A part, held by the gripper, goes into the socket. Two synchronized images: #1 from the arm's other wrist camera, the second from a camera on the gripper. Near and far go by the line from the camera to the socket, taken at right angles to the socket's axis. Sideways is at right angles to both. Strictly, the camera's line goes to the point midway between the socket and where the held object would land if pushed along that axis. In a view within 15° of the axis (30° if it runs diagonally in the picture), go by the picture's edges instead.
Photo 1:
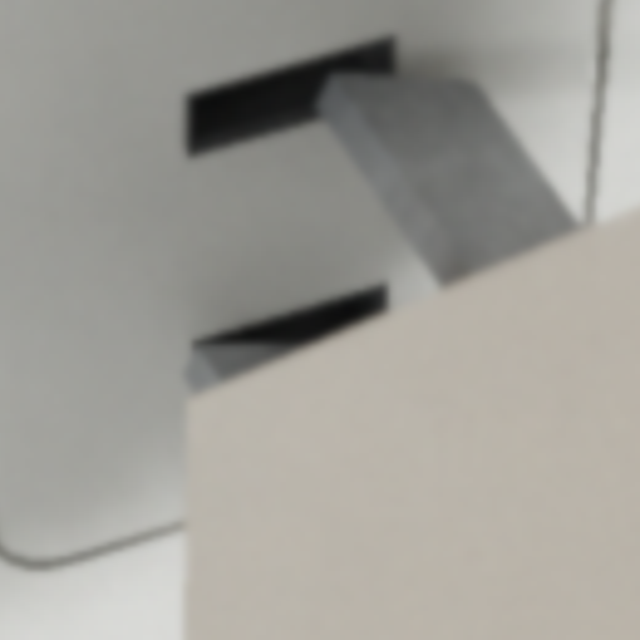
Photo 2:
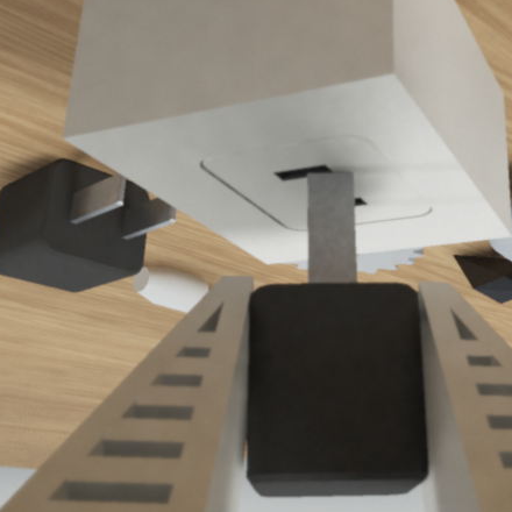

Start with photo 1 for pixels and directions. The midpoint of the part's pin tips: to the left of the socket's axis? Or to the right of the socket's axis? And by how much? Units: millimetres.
right, 1 mm
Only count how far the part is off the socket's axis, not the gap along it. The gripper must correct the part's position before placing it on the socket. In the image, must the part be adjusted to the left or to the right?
To the left
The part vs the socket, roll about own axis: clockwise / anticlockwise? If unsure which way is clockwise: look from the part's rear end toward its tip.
clockwise
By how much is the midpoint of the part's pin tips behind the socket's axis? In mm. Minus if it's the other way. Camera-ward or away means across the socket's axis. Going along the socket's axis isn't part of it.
0
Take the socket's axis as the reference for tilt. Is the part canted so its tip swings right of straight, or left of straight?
Left
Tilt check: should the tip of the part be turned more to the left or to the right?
right
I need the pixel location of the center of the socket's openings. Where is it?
[290, 222]
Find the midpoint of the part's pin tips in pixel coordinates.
[321, 223]
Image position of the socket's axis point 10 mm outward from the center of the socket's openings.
[401, 413]
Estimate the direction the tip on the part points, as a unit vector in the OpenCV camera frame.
[-0.39, -0.67, 0.63]
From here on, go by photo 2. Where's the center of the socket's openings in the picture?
[322, 189]
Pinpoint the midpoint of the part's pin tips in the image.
[329, 191]
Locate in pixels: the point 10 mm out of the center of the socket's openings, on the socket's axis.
[320, 255]
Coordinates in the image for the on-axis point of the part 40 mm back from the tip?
[335, 484]
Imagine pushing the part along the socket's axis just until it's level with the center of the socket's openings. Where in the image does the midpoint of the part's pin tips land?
[329, 188]
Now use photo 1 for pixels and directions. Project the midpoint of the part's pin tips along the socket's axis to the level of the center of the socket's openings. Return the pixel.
[317, 215]
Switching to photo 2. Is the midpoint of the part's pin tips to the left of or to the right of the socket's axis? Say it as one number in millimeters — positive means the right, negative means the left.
1
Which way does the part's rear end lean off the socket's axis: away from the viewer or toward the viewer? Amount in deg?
toward, 1.2 deg
